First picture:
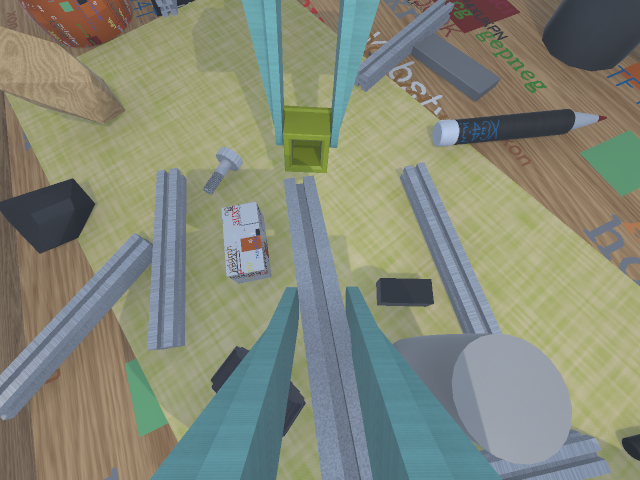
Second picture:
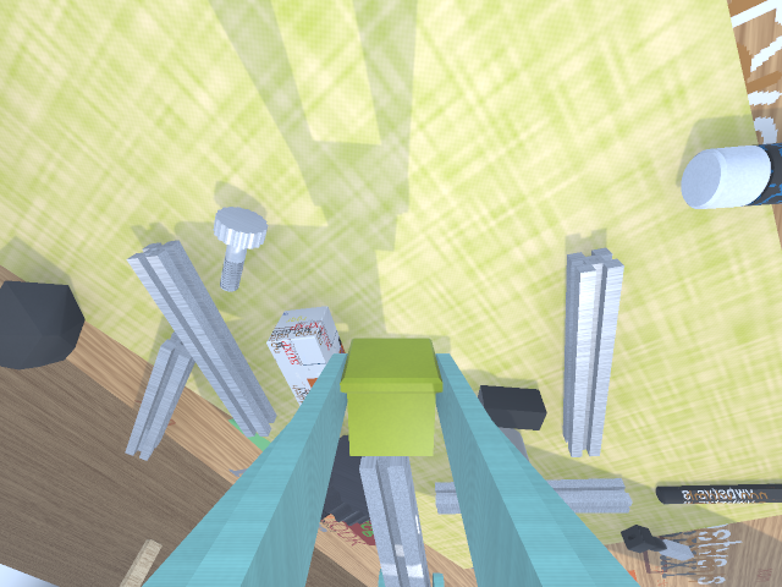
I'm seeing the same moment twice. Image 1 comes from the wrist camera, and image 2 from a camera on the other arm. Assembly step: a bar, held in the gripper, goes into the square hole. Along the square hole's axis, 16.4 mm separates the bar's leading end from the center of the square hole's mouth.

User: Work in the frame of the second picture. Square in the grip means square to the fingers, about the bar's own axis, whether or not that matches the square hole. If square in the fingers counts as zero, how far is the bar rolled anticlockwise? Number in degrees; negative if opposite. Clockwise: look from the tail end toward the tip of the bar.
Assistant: 0
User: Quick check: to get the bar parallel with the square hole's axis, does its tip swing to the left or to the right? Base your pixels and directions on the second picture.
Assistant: Right
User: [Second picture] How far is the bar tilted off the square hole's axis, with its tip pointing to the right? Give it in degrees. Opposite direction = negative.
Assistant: -9
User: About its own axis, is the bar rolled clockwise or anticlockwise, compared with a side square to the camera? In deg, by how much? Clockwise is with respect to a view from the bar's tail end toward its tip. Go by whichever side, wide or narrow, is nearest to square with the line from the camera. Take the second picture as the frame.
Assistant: Anticlockwise, 13°
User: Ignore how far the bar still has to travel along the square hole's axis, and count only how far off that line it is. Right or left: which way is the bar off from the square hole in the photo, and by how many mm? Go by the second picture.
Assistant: Left, 2.7 mm
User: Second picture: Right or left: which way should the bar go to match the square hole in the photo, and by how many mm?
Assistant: Right, 2.7 mm
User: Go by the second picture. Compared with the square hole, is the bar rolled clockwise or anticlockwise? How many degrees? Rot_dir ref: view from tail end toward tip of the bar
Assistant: Anticlockwise, 4°
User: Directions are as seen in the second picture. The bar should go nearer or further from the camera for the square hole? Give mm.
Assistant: Nearer, 8.8 mm.
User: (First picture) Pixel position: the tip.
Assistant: [299, 188]
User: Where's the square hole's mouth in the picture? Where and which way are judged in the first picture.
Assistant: [306, 155]
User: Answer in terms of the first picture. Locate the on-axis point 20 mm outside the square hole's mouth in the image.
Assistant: [305, 180]
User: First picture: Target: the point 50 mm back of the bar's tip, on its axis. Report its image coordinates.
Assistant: [314, 271]
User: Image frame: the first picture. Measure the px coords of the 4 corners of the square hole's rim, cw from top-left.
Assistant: [291, 141], [322, 142], [320, 167], [291, 166]
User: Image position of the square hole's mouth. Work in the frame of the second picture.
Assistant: [391, 429]
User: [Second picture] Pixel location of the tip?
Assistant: [383, 450]
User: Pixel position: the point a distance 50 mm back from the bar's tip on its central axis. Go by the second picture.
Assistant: [403, 556]
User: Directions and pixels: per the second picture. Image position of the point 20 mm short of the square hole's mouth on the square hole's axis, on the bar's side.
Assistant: [391, 479]
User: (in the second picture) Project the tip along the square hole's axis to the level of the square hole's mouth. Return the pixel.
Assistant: [383, 411]
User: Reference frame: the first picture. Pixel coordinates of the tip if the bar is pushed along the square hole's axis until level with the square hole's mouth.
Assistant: [300, 168]
